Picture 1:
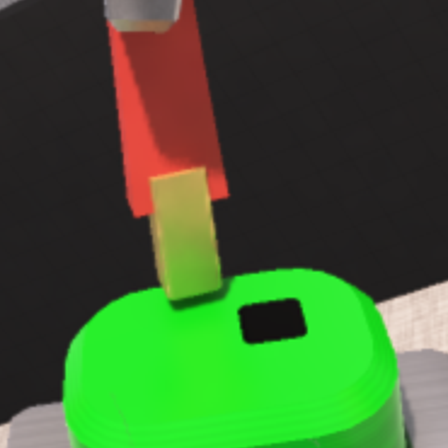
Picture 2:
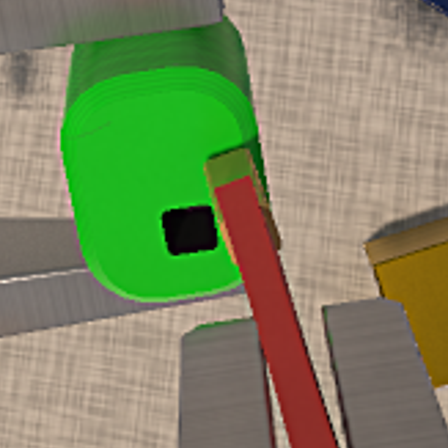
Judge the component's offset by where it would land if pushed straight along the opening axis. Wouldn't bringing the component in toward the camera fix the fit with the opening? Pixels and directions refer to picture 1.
Yes

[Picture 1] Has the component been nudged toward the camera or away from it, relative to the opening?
Away from it

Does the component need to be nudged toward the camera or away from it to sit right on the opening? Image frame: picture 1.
Toward it

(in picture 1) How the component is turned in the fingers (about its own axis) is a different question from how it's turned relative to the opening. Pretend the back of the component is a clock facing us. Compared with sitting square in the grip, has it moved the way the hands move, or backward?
It has moved backward, 10°.

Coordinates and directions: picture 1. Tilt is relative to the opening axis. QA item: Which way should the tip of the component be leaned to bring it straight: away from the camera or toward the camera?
The tip should be leaned 6° away from the camera.

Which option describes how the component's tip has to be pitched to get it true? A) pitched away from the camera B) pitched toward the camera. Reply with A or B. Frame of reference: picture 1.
A

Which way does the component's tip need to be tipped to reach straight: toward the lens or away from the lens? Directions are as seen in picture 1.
Away from the lens, by 6°.

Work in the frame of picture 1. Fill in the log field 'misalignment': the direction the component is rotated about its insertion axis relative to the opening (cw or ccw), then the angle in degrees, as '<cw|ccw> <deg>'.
ccw 10

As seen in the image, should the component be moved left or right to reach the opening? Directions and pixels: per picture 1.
Right

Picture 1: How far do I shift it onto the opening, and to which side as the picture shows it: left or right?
6 mm to the right

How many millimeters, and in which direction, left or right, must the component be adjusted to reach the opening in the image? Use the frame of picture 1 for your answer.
6 mm, right
